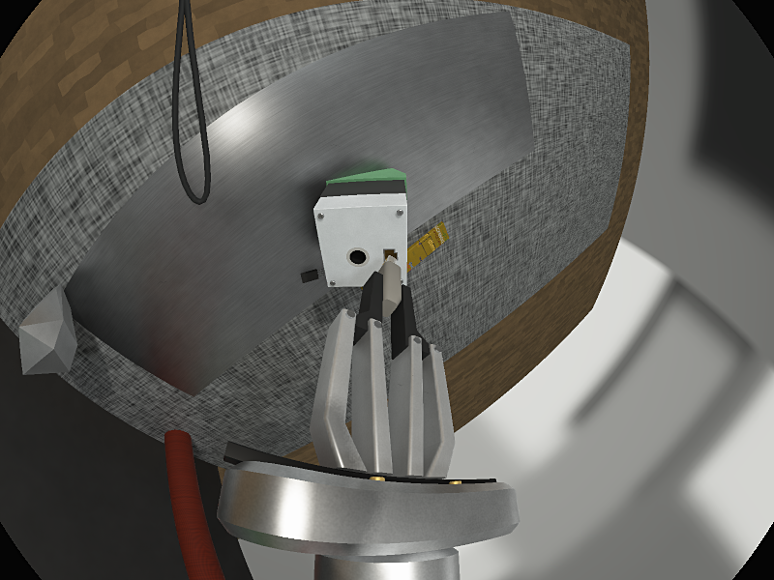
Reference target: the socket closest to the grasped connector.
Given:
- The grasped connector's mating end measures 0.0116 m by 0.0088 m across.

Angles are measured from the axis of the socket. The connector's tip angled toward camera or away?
away
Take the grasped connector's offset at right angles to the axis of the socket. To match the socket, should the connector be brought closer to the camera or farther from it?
Farther
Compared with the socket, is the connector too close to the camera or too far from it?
Too close
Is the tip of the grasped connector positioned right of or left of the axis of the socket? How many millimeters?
left, 0.3 mm
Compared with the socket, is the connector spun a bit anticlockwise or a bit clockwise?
clockwise
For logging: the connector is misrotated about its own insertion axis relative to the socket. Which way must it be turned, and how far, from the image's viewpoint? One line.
counterclockwise 34 degrees
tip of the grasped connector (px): x=388, y=262
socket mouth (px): x=389, y=256
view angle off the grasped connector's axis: 29°
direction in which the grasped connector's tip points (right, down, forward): [0.03, -0.57, 0.82]
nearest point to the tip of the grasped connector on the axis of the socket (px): x=389, y=265
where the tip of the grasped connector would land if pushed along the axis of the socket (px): x=389, y=253
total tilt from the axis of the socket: 5°
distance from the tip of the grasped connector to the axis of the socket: 2.9 mm
